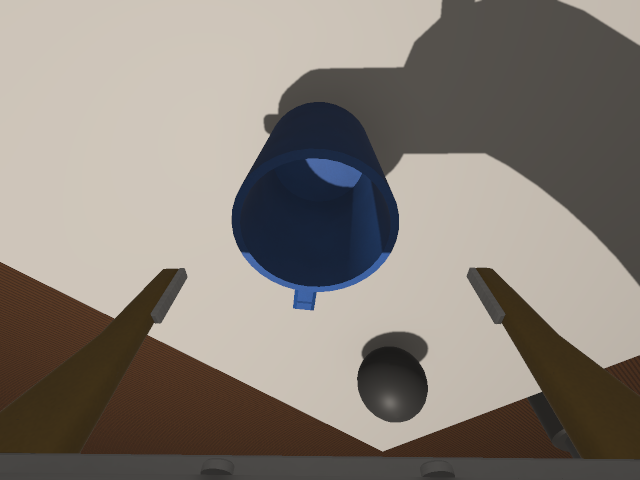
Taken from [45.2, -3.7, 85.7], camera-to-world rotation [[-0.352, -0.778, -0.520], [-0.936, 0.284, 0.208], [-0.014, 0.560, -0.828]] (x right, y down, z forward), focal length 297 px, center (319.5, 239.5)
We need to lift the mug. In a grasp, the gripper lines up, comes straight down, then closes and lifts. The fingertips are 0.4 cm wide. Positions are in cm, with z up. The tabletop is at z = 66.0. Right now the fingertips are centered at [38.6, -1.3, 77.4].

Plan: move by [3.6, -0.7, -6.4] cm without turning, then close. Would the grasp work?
No
